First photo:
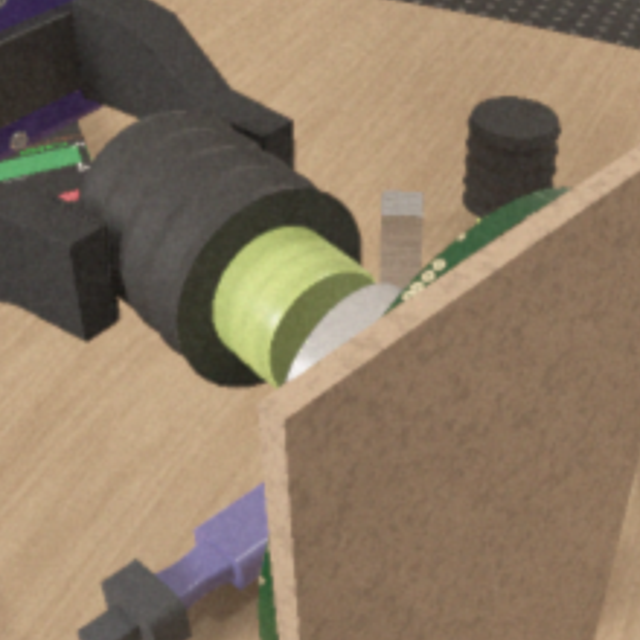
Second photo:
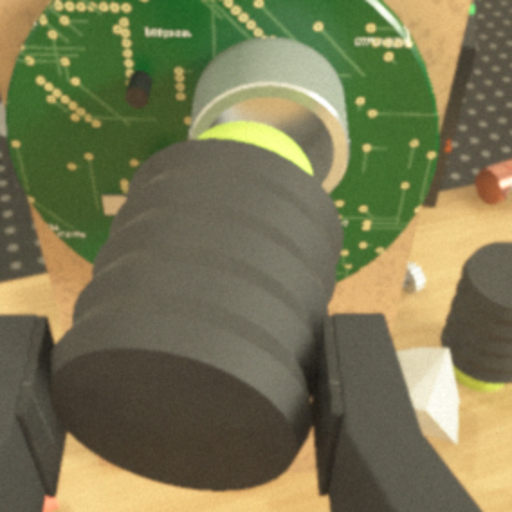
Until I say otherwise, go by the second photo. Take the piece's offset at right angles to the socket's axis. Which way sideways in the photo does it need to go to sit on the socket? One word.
right
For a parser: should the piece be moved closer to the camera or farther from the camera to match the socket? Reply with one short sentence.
It should be moved farther from the camera.
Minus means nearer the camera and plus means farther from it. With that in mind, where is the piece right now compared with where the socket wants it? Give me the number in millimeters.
-1.5 mm
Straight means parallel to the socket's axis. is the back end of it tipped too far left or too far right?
left
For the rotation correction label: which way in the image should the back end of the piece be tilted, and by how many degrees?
Right, 10°
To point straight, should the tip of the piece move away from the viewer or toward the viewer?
away
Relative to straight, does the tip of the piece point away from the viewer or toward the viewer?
toward
